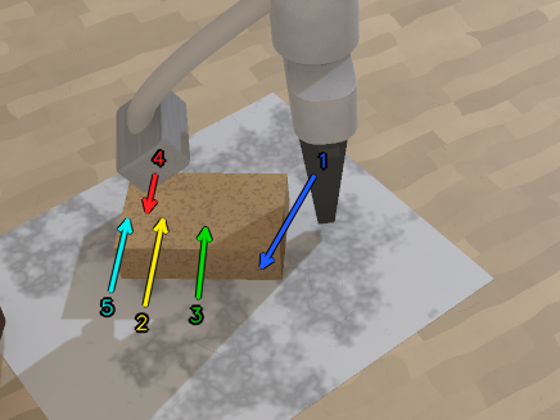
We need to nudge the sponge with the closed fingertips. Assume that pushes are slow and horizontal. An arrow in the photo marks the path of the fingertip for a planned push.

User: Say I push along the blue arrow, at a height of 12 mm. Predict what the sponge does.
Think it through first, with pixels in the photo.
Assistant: The push goes from [313, 176] to [262, 266].
In the photo, it goes mostly down.
The center of mass is at [205, 225].
The push's line passes right of the center of mass.
Pushing down, right of the center of mass, turns it clockwise.
Answer: It slides, and turns clockwise by about 15° (seen from above).
